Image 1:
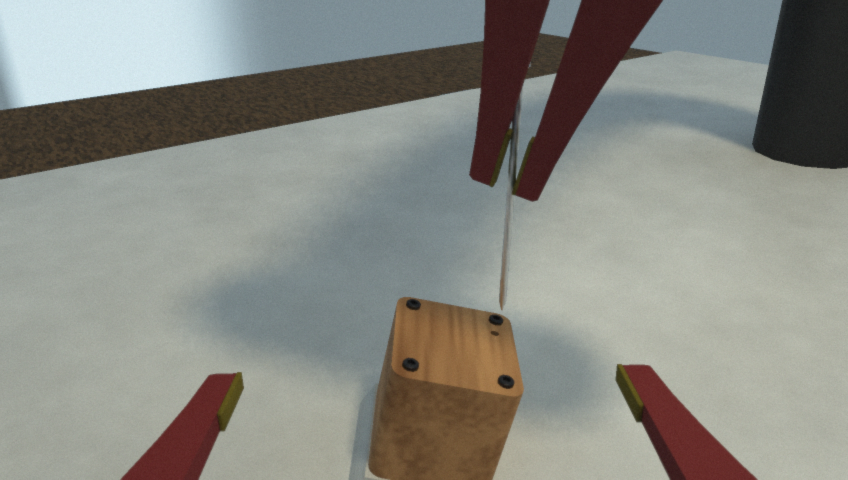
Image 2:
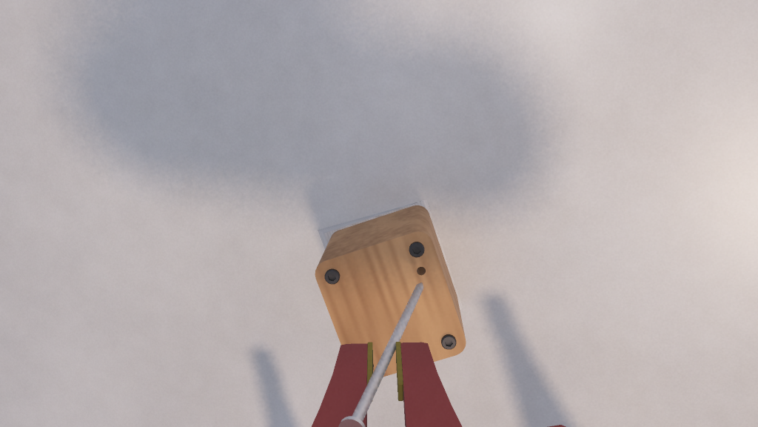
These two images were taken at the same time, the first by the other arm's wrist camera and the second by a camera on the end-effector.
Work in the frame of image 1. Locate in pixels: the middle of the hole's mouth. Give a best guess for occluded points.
[494, 333]
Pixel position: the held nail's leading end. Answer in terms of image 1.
[501, 310]
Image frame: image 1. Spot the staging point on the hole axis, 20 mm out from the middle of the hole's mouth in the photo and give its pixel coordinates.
[510, 281]
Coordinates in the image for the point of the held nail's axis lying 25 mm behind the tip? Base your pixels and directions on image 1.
[507, 240]
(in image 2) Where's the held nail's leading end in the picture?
[421, 282]
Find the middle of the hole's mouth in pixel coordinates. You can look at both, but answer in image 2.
[421, 271]
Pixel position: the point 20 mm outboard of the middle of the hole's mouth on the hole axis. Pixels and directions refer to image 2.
[422, 292]
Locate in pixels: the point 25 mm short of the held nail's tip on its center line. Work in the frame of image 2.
[405, 316]
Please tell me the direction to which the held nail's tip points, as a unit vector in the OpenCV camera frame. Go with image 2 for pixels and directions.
[0.24, -0.27, 0.93]
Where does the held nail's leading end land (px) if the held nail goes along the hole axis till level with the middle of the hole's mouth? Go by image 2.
[421, 273]
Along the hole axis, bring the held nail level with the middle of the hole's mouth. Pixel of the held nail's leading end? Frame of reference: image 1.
[494, 334]
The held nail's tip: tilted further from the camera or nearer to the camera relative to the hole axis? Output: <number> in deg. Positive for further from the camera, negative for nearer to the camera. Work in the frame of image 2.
-2
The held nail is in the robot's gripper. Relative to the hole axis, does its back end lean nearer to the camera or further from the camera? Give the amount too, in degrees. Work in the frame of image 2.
further, 2°
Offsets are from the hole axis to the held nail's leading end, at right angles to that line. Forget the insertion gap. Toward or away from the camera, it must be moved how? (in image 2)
Toward the camera
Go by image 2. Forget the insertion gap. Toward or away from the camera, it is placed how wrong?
Too far away from the camera
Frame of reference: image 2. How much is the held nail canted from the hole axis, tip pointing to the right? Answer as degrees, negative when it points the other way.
11
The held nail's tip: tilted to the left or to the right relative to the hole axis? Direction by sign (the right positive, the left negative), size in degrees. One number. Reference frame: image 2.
11
